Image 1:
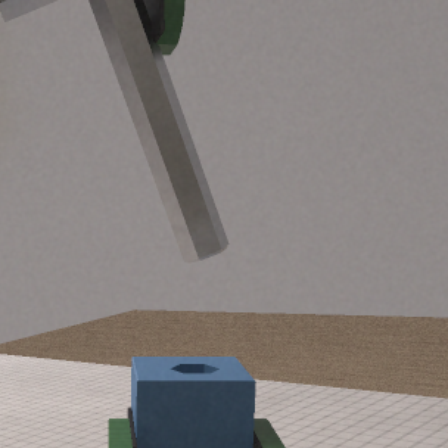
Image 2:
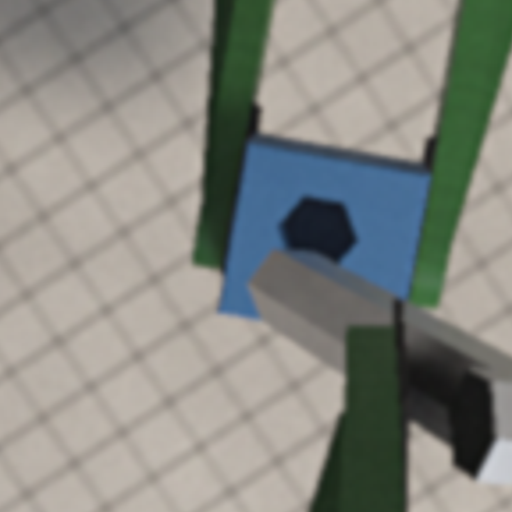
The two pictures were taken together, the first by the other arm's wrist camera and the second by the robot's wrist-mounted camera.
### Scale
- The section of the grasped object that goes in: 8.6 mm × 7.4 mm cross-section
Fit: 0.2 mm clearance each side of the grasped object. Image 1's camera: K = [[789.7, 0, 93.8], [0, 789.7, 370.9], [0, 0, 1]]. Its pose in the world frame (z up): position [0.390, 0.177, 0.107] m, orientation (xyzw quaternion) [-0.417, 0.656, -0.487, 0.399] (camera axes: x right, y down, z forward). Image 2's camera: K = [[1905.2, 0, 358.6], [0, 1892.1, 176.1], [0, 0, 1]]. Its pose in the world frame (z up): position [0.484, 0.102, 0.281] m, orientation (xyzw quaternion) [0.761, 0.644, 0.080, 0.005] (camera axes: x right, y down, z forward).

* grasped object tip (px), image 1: (207, 255)
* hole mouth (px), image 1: (194, 368)
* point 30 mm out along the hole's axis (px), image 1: (199, 198)
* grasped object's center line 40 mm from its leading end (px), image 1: (127, 33)
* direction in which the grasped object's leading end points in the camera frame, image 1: [0.37, 0.91, 0.20]
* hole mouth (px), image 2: (317, 233)
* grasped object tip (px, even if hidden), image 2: (286, 285)
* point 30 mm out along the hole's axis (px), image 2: (312, 266)
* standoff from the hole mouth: 20.0 mm
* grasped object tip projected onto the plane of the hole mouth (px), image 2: (292, 262)
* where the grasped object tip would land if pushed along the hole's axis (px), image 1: (204, 364)
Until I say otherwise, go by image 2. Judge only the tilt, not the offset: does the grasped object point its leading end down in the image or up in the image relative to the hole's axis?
up
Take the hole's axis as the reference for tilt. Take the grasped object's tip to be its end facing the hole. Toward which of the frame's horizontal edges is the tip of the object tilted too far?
Toward the top edge
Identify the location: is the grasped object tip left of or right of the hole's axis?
left
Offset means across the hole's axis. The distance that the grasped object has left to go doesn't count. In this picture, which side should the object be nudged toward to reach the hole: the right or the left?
It should be nudged toward the right.
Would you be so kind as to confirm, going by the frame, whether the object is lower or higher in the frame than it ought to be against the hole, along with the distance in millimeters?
Lower, 3.2 mm
